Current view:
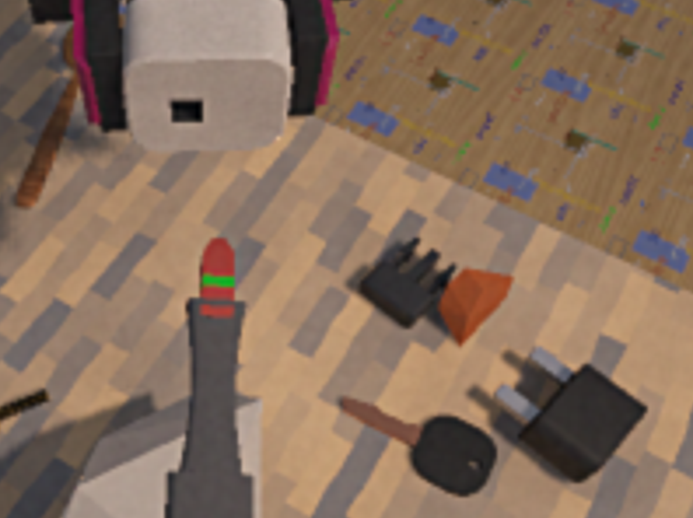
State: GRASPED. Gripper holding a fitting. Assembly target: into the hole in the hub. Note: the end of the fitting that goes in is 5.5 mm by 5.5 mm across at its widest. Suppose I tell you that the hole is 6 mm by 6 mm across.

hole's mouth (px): (186, 111)
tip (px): (218, 240)
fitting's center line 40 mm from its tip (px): (210, 466)
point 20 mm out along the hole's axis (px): (188, 199)
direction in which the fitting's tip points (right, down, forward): [0.04, -0.97, 0.25]
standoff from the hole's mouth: 26 mm
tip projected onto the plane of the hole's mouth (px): (214, 124)
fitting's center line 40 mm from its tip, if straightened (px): (225, 458)
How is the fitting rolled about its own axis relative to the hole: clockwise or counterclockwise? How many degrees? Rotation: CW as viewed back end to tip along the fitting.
Unclear from this view: somewhere between 16° clockwise and 23° counterclockwise. I'd look again from closer, or from another side.
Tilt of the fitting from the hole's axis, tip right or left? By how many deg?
right, 3°
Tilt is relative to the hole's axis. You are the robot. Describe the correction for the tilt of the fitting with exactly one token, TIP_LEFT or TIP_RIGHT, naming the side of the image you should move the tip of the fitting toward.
TIP_LEFT
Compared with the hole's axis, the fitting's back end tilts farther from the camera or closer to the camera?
farther
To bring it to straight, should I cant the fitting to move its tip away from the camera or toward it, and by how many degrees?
Tip away from the camera, 9°
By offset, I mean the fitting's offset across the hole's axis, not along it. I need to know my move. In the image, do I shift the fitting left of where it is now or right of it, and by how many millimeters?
Left of it, 5 mm
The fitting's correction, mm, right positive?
-5 mm
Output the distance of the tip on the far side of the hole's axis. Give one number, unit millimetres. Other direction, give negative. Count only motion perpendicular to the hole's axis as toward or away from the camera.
4
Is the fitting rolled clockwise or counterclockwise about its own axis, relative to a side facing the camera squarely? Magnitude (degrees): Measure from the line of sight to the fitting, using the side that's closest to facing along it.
Hard to tell from this view: probably between 25° clockwise and 14° counterclockwise. I'd look again from closer, or from another side.
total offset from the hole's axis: 6 mm
